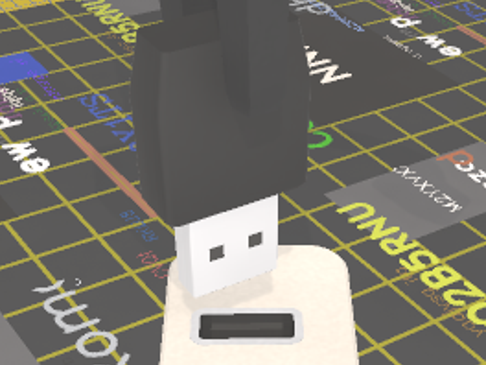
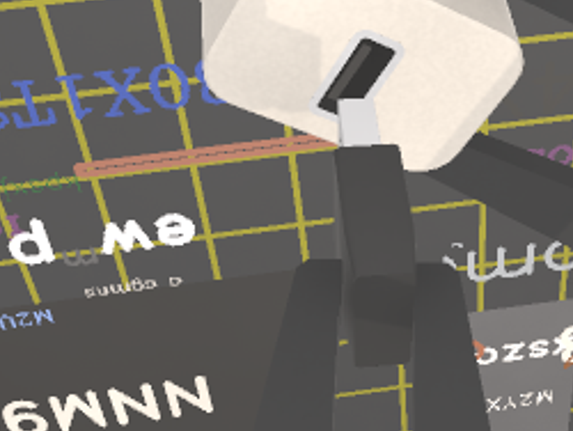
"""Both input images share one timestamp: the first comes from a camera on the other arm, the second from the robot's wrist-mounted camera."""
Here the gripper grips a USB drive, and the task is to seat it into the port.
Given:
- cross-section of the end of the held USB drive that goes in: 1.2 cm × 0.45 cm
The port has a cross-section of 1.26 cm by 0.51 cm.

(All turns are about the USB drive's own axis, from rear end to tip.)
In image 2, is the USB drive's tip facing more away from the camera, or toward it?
Away
